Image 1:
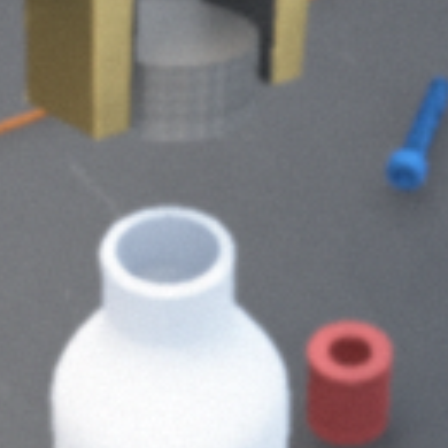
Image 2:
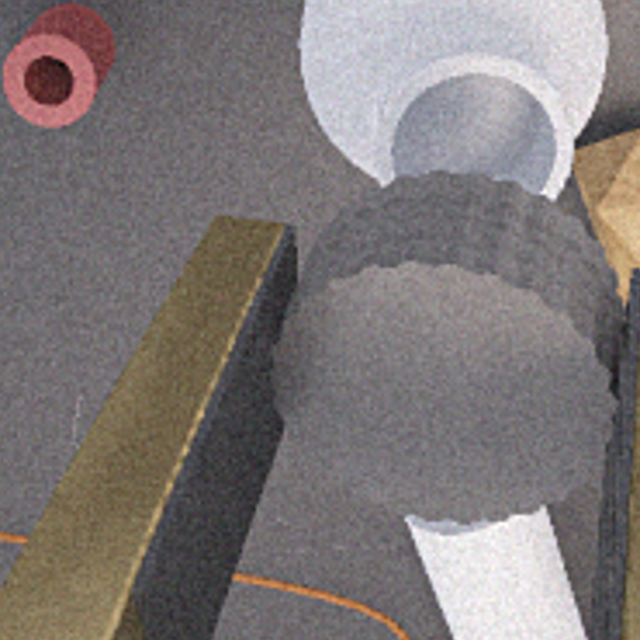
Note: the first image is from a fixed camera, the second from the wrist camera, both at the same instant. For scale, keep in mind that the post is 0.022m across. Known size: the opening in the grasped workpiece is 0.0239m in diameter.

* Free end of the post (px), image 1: (167, 249)
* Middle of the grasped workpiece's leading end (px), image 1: (164, 104)
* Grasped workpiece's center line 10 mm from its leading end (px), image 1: (167, 47)
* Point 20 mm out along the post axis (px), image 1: (165, 158)
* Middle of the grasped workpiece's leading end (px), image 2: (462, 308)
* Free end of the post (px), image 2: (474, 151)
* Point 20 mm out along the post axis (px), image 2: (491, 234)
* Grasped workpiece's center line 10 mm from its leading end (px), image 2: (445, 382)
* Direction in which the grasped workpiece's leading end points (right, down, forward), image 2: [0.11, -0.59, 0.80]
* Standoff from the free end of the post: 27.4 mm
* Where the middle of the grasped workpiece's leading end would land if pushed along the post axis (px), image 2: (444, 182)
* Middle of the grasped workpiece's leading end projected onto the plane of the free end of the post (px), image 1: (167, 230)

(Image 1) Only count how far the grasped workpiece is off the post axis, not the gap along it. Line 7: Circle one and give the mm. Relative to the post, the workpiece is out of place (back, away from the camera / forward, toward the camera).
Back, away from the camera, 4.8 mm

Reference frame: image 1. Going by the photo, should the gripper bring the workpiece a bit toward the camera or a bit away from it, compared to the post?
A bit toward the camera, 4.8 mm.

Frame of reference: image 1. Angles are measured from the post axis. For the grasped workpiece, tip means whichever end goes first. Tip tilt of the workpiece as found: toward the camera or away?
As found, the tip is tilted 14.9° toward the camera.

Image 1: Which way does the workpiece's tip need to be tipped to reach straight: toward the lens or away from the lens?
Away from the lens, by 14.9°.
